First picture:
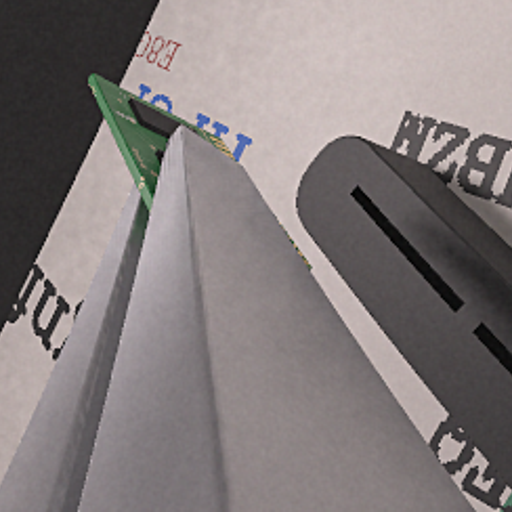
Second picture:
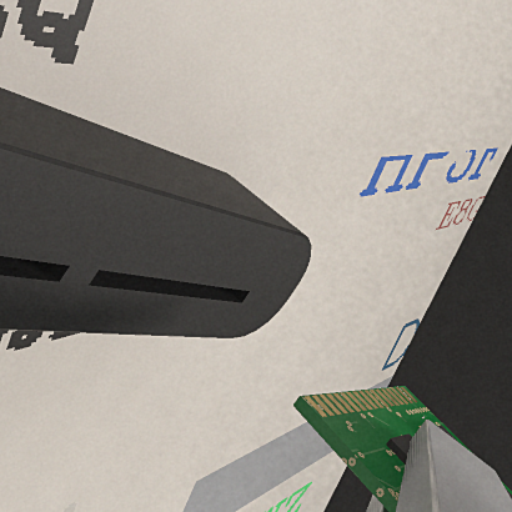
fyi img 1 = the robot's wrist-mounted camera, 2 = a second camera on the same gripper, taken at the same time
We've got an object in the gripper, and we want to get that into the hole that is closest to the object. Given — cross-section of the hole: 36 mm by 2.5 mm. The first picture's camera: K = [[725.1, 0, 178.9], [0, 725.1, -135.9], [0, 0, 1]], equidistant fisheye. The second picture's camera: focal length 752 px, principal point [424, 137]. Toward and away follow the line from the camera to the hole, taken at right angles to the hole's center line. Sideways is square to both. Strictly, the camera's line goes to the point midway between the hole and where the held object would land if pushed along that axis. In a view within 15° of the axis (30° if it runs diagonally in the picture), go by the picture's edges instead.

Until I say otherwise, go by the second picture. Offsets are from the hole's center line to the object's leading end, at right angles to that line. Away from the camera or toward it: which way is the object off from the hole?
away
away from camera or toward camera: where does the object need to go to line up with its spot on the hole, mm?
toward camera, 6.5 mm
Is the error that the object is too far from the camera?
Yes
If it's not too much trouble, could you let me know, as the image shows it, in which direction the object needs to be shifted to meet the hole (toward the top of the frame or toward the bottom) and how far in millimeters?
Toward the bottom of the frame, 5.9 mm
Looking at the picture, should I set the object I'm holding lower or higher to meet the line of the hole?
lower
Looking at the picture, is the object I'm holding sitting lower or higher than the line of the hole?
higher
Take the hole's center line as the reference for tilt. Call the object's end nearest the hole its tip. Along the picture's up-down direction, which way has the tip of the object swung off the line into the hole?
Upward
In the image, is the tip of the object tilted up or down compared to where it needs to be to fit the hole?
up
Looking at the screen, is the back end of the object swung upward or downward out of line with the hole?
downward
